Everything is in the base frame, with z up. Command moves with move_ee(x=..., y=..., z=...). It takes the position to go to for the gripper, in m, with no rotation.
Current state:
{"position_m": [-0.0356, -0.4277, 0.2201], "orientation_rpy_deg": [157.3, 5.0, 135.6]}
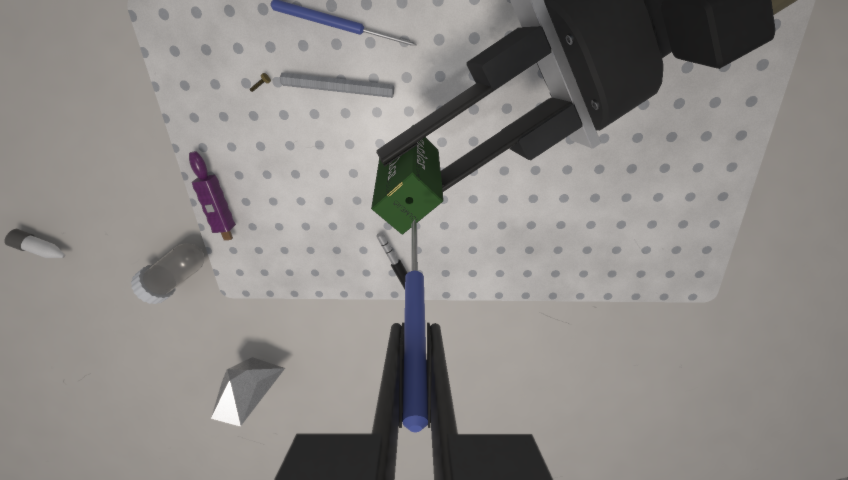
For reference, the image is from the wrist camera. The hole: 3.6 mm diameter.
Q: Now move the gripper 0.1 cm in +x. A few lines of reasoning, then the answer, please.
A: Now at [-0.0356, -0.4277, 0.2201]
Move by [0.0010, 0.0000, 0.0000]
x: -0.0356 + 0.0010 = -0.0346
y: -0.4277 + 0.0000 = -0.4277
z: 0.2201 + 0.0000 = 0.2201
So: move_ee(x=-0.0346, y=-0.4277, z=0.2201)
